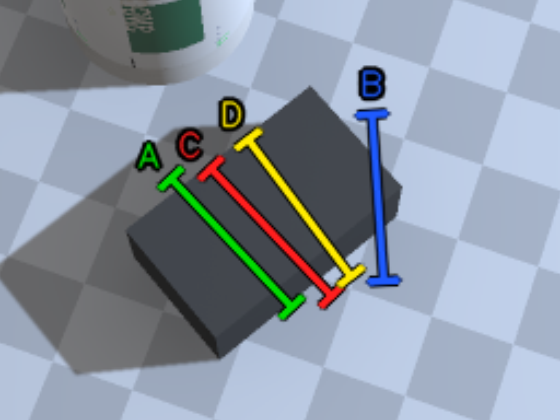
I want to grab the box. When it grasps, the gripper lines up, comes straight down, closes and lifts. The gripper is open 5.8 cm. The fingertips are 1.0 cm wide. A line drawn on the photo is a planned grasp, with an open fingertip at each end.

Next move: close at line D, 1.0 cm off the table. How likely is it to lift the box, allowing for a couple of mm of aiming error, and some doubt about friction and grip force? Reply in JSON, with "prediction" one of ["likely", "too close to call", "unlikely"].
{"prediction": "likely"}
